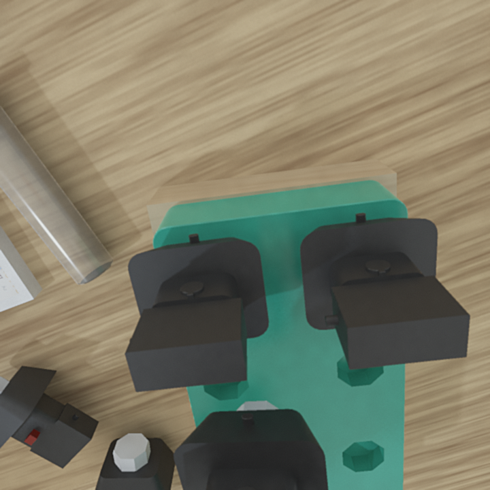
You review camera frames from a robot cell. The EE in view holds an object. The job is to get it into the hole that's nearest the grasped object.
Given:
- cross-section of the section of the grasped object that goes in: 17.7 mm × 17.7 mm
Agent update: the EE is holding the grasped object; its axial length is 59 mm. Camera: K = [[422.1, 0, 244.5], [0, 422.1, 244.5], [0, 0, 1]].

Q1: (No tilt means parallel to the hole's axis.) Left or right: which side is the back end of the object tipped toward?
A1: Left
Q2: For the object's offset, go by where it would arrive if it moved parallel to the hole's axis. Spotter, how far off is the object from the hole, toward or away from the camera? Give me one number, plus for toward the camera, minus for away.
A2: +7 mm
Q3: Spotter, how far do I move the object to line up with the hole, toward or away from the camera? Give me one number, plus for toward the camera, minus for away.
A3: -7 mm
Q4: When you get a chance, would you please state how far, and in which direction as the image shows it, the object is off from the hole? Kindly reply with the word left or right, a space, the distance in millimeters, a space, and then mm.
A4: right 13 mm
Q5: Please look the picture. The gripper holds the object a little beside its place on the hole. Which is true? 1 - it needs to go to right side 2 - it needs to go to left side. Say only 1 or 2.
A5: 2
